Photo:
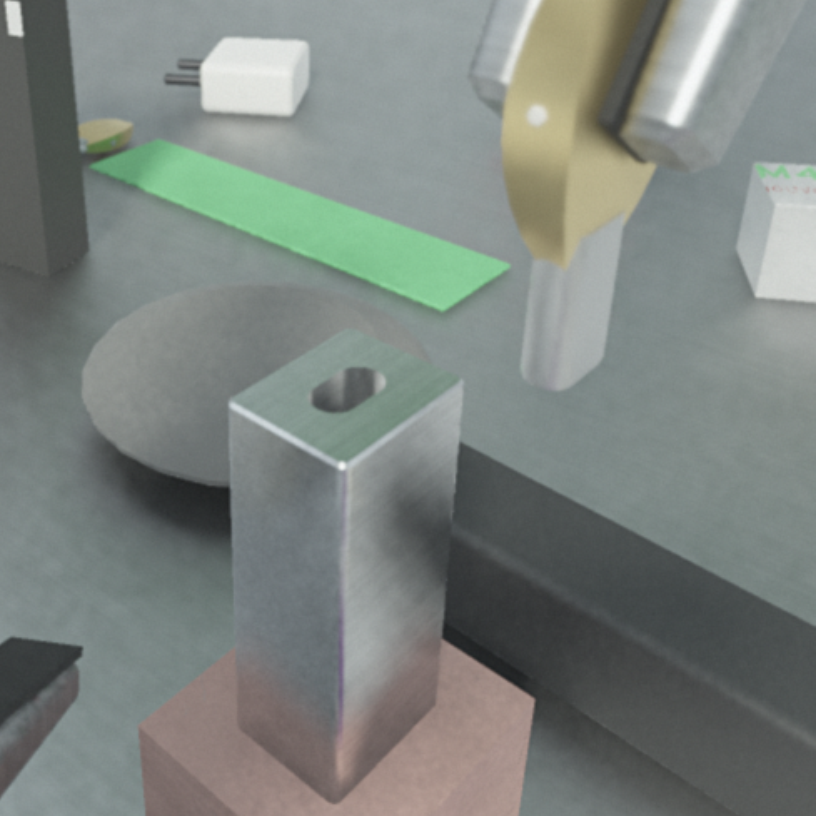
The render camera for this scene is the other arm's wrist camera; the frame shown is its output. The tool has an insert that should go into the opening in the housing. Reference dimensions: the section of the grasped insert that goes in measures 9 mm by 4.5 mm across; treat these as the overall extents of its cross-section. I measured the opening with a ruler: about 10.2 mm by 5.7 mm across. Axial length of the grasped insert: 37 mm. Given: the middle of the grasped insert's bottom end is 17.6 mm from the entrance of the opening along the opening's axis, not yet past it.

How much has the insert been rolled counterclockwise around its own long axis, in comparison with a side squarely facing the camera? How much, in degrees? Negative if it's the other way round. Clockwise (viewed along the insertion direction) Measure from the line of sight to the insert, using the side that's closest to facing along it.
-26
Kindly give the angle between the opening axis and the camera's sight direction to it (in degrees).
55
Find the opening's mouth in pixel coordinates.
(347, 389)
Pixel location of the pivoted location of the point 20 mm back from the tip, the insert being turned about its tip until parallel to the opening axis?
(590, 147)
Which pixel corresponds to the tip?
(561, 365)
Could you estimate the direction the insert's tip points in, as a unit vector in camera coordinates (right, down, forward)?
[0.03, 0.90, 0.44]
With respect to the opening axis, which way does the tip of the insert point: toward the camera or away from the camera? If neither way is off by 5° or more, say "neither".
neither
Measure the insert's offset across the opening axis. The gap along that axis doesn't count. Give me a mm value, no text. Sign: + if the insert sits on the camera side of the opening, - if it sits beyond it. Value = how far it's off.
18.5
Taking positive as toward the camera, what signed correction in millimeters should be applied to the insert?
-18.5 mm
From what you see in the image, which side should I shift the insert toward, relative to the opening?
The left
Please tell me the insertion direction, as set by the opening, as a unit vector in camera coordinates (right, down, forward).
[0.03, 0.90, 0.44]
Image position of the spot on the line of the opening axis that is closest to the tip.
(351, 248)
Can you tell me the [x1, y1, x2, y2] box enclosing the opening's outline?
[307, 366, 385, 413]
